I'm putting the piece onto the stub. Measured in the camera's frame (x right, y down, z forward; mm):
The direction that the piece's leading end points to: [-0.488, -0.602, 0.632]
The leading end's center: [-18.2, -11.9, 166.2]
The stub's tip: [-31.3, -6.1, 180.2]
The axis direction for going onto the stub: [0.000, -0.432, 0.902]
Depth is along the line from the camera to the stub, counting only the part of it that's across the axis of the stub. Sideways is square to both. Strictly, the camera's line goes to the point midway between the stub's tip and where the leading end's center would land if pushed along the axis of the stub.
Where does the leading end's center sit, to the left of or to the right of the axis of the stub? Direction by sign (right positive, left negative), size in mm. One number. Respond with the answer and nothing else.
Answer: 8.4
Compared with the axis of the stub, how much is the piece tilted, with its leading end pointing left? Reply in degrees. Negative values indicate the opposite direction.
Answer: 33
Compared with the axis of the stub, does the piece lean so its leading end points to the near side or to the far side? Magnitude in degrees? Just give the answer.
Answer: Near side, 6°
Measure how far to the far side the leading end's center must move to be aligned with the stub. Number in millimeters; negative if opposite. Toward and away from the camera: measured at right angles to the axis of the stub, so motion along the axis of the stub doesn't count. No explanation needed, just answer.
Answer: 15.2
